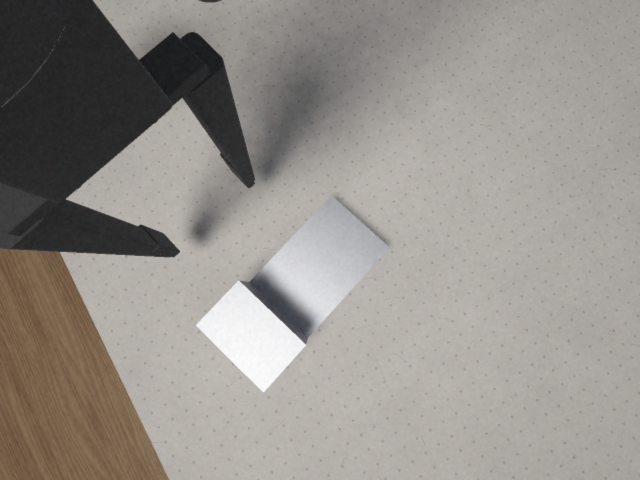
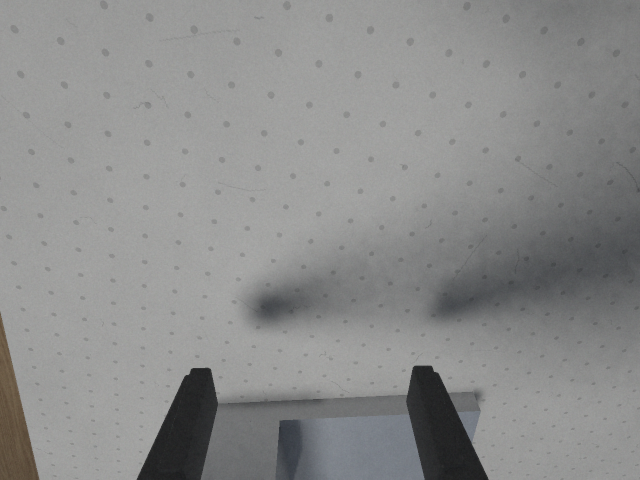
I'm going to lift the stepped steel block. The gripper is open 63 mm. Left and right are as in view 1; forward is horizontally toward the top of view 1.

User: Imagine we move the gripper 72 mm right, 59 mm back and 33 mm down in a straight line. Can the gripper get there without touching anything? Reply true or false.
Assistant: false
